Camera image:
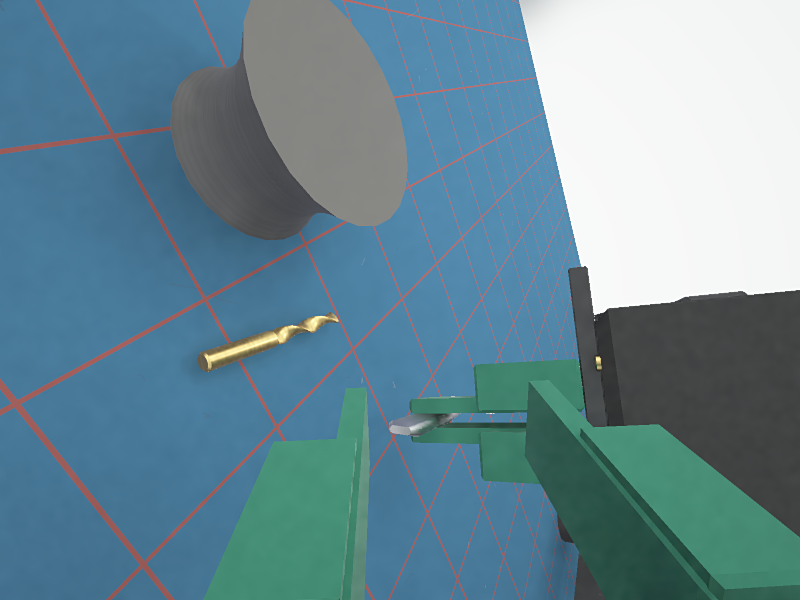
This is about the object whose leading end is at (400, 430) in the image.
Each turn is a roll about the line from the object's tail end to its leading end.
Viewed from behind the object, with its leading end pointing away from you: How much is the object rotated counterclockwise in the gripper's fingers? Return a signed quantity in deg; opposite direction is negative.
+7
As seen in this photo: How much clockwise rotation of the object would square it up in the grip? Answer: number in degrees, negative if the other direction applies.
-7
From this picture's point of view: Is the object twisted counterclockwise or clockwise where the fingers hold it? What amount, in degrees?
clockwise, 7°
